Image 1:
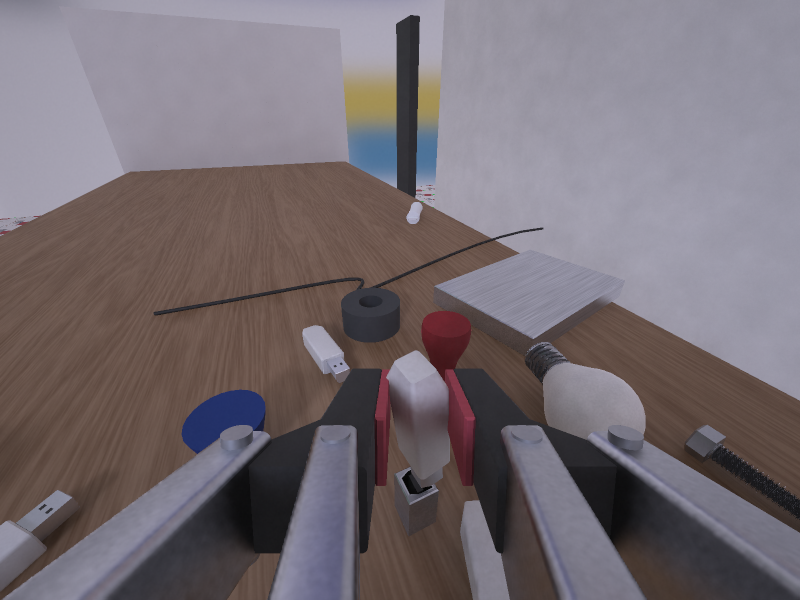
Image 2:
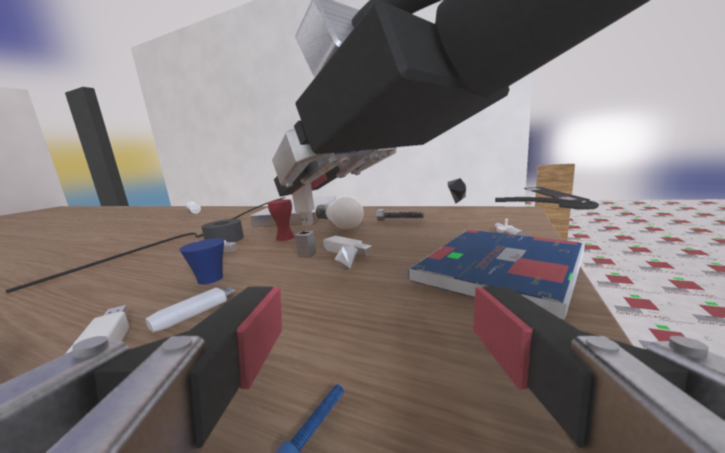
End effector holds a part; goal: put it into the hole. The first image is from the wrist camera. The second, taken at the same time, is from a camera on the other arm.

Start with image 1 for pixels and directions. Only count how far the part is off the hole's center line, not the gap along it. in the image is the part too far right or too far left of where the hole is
too far right
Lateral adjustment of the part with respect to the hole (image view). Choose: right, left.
Left
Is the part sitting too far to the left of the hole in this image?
No
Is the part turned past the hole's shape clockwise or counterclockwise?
counterclockwise
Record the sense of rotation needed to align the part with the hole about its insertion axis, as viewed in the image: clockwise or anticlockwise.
clockwise
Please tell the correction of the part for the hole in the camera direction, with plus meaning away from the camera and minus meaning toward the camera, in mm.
+1.6 mm
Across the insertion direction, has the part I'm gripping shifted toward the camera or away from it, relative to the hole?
It has shifted toward the camera.
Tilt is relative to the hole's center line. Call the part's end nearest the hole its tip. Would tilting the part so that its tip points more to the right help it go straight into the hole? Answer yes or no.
no
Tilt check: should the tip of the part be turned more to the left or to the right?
left
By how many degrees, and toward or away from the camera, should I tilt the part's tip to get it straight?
6.1 degrees, toward the camera.
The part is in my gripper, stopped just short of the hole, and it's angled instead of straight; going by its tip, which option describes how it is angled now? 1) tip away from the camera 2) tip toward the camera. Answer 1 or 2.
1
